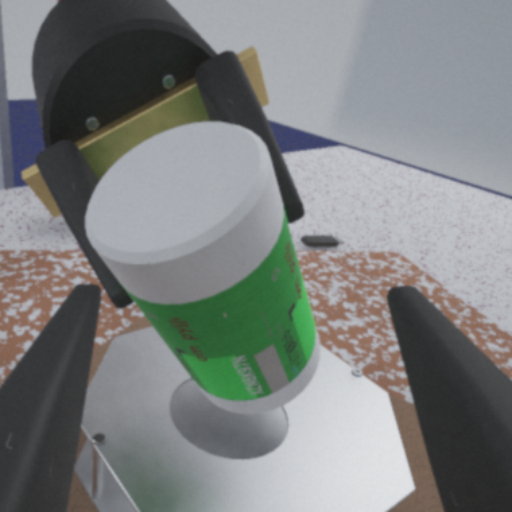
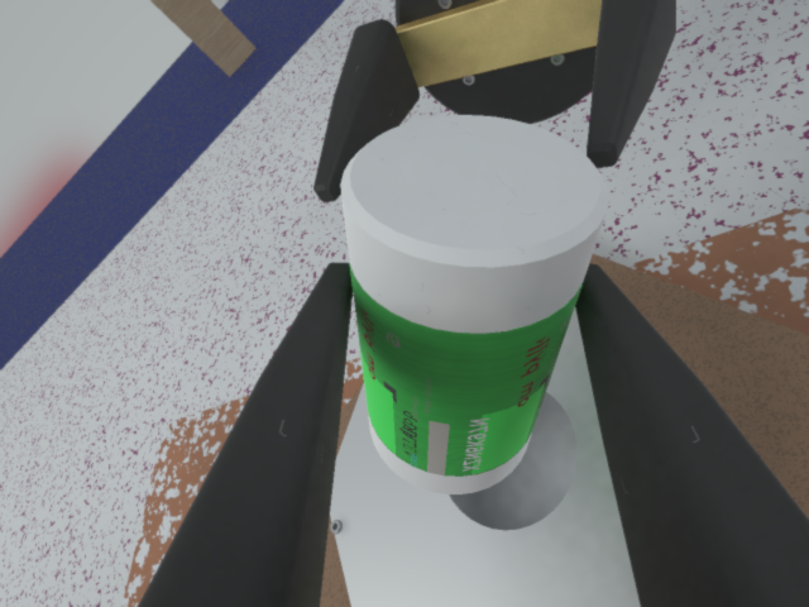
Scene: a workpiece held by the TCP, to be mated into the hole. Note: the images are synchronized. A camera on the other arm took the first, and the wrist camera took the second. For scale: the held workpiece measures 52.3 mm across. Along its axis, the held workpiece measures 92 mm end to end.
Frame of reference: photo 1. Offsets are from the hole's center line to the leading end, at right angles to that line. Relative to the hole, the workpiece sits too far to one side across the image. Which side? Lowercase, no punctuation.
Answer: right
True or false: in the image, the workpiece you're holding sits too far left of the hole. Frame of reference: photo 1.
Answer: False
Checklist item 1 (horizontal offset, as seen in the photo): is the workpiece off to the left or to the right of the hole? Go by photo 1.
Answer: Right
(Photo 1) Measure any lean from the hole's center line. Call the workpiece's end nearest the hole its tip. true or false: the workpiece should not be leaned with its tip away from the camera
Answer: true
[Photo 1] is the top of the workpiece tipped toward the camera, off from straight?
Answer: yes
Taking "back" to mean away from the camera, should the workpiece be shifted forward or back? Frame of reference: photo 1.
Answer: back
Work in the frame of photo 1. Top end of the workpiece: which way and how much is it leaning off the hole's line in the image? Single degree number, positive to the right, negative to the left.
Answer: -21°
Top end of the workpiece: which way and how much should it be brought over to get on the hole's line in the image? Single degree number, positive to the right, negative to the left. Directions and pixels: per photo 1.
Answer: 21°
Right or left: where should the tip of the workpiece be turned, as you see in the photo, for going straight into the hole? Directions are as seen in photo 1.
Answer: left
